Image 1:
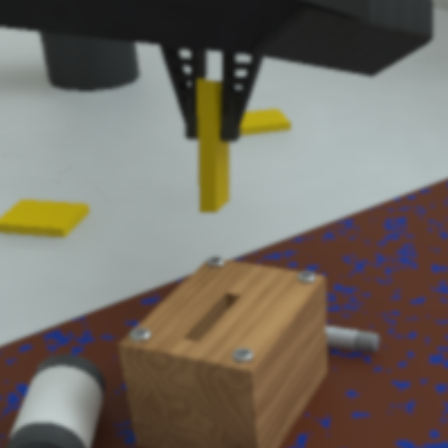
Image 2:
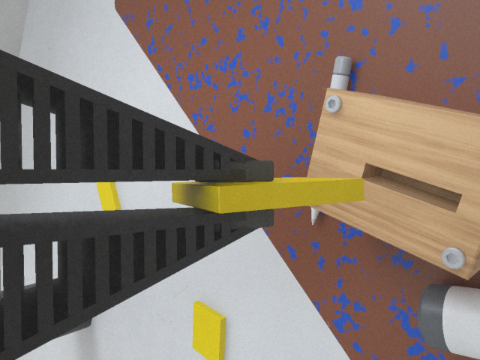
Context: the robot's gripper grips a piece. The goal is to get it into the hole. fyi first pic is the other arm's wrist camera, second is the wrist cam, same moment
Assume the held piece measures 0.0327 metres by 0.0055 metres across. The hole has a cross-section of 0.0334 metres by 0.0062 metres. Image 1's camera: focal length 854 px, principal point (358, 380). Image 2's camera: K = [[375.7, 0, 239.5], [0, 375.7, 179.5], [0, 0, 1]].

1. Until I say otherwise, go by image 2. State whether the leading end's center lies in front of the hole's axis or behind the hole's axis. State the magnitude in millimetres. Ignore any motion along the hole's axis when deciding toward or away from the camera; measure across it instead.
behind, 8 mm
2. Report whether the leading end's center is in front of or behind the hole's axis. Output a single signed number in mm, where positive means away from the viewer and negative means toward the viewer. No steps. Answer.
8
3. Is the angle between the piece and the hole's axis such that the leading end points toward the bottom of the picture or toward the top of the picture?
down
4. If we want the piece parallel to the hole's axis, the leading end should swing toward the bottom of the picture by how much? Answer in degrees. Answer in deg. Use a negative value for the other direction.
-5
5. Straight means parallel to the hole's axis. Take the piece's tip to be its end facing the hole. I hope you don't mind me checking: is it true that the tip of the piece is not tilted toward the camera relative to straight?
No
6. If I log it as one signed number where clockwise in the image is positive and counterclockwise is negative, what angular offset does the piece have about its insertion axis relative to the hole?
-19°
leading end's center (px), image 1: (215, 206)
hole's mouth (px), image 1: (213, 316)
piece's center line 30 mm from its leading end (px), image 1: (214, 112)
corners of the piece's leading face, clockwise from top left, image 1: (199, 212), (214, 199), (230, 200), (216, 213)
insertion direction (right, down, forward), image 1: [0.00, 0.82, 0.58]
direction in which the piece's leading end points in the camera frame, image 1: [-0.04, 0.95, 0.32]
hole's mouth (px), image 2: (407, 185)
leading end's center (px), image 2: (322, 187)
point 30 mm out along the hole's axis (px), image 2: (363, 196)
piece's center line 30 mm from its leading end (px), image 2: (228, 193)
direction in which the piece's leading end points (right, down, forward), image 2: [0.89, -0.04, 0.45]
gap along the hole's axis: 38 mm
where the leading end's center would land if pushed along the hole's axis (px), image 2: (382, 176)
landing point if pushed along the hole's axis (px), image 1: (225, 304)
